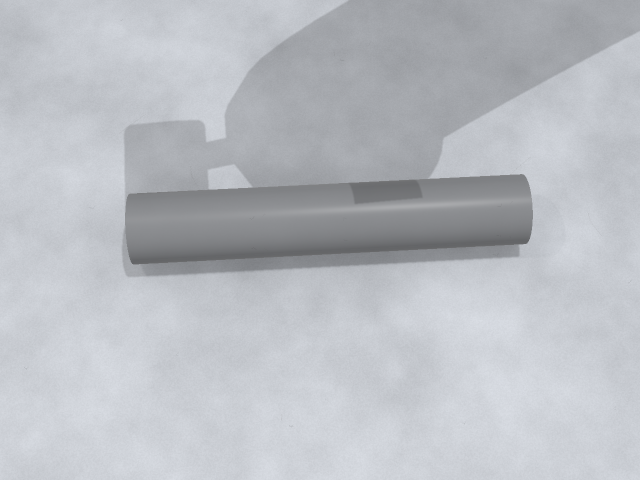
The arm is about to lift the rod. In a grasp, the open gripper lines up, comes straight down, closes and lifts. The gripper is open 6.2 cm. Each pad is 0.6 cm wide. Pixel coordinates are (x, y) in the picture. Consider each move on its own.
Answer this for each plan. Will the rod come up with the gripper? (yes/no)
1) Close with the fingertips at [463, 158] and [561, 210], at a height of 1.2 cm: no
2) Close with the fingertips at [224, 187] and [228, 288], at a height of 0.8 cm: yes
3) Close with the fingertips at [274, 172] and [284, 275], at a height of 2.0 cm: yes
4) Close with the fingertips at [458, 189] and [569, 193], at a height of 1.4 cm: no
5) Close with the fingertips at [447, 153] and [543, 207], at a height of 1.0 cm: no
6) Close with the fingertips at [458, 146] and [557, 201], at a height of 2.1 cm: no
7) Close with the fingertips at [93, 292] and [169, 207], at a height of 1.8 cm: no
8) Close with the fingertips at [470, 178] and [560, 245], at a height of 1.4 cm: no
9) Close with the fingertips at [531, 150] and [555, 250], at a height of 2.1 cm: no
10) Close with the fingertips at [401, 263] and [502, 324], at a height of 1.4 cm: no
